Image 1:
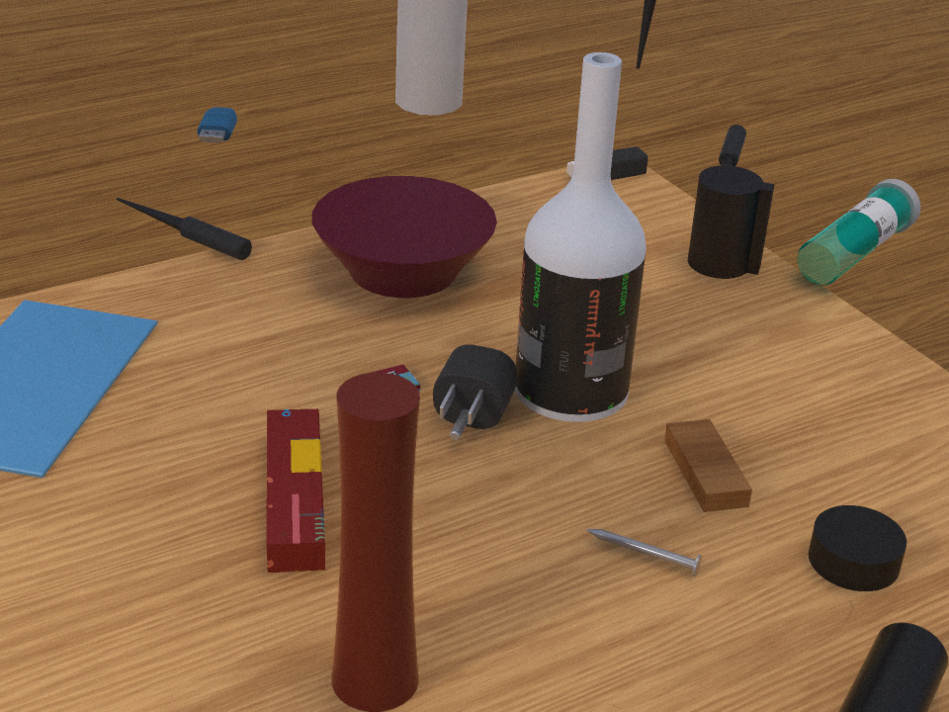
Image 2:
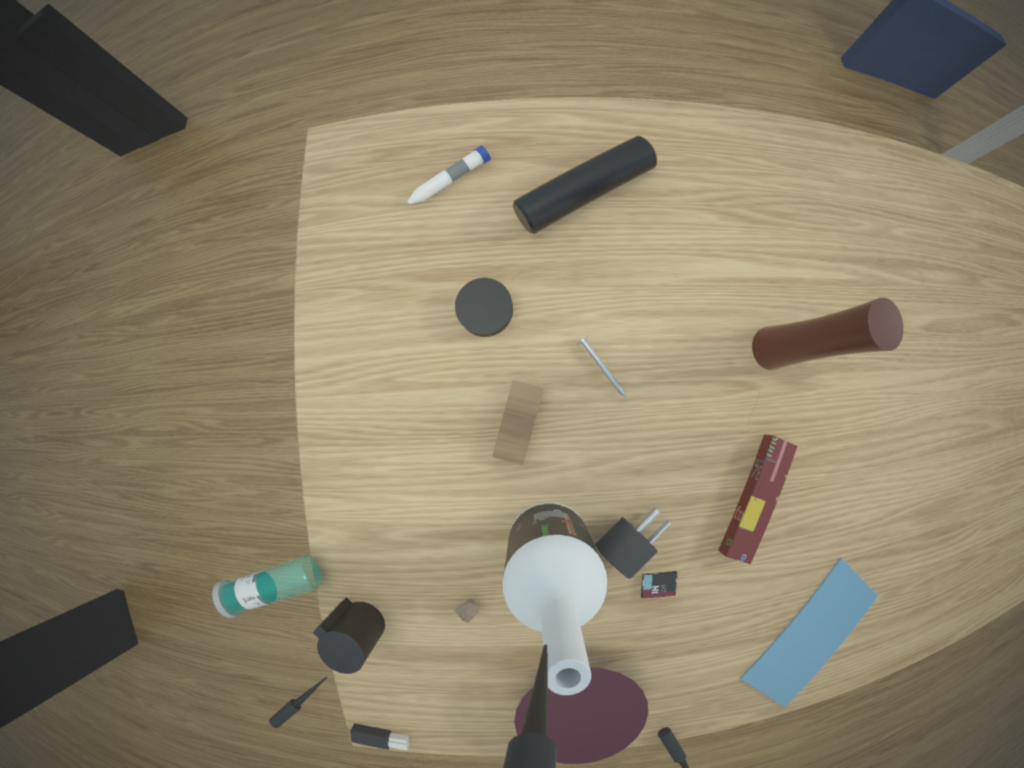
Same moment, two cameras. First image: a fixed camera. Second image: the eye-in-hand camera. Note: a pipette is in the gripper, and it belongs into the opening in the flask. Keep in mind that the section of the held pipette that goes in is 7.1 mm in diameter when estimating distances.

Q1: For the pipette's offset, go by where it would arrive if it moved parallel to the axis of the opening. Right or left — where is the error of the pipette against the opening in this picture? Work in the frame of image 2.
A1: Left
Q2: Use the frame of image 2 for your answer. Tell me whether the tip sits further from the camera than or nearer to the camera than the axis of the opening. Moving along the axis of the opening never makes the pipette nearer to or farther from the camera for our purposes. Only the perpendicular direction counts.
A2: Nearer
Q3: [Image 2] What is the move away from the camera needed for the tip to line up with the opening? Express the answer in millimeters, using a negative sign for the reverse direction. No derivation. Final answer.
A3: 14.7
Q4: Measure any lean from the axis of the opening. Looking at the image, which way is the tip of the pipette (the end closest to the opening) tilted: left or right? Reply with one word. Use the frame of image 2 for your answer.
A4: right
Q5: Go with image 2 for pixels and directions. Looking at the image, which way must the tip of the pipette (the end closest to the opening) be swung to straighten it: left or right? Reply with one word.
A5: left
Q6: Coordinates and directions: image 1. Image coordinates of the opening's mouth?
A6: [602, 59]
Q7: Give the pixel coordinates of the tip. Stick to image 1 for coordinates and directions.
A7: [637, 68]
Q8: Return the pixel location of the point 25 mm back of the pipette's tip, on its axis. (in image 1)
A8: [648, 8]
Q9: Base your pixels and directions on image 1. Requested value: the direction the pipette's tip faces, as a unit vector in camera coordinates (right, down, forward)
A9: [-0.12, 0.86, 0.50]
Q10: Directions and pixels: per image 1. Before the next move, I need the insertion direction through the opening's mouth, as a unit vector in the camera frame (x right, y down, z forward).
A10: [-0.05, 0.84, 0.55]
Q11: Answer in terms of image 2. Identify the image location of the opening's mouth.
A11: [568, 678]
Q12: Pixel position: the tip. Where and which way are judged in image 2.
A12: [545, 646]
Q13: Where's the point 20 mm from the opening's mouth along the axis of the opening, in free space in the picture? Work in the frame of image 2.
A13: [573, 712]
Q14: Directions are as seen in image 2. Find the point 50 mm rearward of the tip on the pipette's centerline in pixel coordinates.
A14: [532, 745]
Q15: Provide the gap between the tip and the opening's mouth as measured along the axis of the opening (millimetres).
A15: 0.2 mm
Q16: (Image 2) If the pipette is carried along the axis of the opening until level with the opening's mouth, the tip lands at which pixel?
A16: [545, 645]
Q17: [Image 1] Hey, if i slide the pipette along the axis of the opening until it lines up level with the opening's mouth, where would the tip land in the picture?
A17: [637, 68]
